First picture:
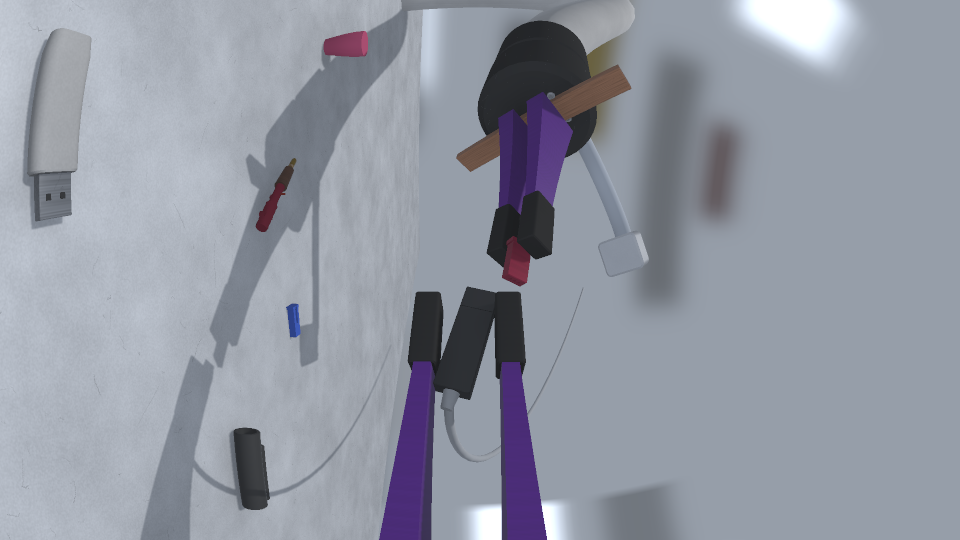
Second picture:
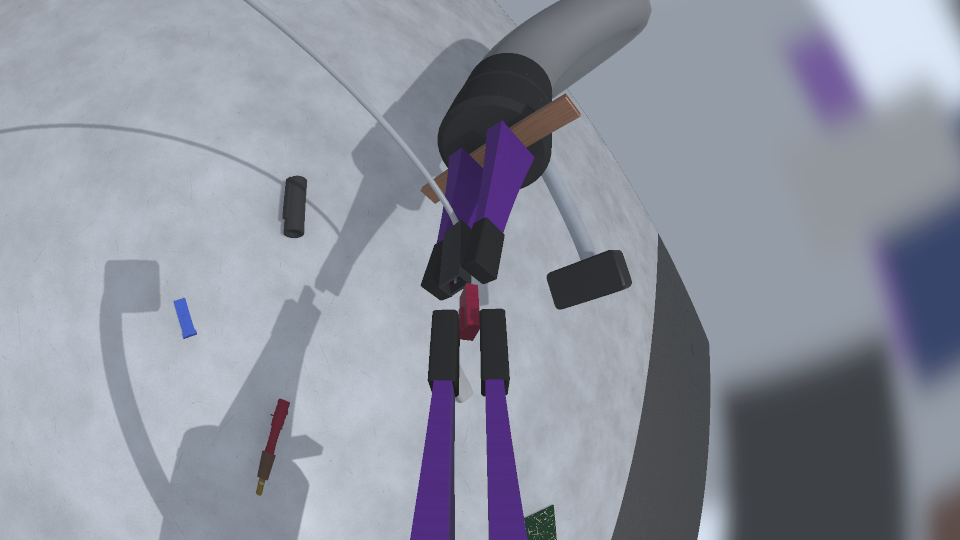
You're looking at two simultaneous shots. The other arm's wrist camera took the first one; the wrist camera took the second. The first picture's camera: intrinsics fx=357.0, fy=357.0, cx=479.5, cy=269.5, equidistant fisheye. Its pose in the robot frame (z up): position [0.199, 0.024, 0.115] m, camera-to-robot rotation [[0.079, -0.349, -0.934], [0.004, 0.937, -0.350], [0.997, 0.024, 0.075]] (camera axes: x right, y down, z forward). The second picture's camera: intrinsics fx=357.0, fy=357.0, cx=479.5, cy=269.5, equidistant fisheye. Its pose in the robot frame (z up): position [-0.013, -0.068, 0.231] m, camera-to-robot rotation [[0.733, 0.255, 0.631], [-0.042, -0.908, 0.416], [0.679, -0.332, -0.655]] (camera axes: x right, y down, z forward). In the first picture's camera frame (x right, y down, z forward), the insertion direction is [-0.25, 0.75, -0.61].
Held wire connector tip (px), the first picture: (514, 280)
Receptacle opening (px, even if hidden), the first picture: (482, 295)
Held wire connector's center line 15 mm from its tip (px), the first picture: (519, 249)
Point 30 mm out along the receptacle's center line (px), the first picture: (500, 238)
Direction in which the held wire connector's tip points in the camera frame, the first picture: [-0.19, 0.83, -0.52]
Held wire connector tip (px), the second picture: (468, 290)
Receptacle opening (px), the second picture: (455, 285)
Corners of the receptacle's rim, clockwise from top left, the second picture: (442, 287), (459, 276), (467, 282), (450, 293)
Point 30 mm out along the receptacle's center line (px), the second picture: (452, 344)
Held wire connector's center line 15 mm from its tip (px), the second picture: (469, 325)
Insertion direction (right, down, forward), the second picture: [-0.02, -0.67, 0.75]
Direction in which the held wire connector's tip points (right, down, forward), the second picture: [-0.05, -0.76, 0.65]
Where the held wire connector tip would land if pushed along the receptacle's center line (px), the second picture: (468, 269)
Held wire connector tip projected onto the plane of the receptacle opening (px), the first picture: (508, 304)

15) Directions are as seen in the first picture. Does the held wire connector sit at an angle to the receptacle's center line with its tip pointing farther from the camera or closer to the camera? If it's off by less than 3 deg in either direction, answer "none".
Farther

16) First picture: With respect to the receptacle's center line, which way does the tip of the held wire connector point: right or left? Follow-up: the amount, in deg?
Right, 4.5 deg

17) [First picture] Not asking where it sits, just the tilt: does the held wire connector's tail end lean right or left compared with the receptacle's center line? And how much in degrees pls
Left, 4.5 deg

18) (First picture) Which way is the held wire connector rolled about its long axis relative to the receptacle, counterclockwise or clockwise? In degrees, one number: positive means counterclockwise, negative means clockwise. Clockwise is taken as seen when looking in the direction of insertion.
31.7

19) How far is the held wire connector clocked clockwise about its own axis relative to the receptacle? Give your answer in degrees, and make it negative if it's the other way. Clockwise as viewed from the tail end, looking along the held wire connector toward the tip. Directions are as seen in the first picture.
-31.7

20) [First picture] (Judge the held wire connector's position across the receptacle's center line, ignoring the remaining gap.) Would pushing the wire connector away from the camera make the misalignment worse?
Yes

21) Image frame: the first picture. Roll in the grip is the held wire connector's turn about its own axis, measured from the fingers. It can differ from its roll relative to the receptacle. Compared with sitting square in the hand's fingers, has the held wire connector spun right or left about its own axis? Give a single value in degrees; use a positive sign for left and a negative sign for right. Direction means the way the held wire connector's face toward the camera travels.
18.4

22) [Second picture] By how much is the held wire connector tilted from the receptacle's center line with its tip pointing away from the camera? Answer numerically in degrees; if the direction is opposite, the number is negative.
-7.6

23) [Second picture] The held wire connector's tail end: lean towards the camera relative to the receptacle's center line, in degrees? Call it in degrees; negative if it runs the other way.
-7.6

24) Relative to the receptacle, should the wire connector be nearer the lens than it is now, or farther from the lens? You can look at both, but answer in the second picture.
Farther

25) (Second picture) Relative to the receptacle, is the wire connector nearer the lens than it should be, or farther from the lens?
Nearer
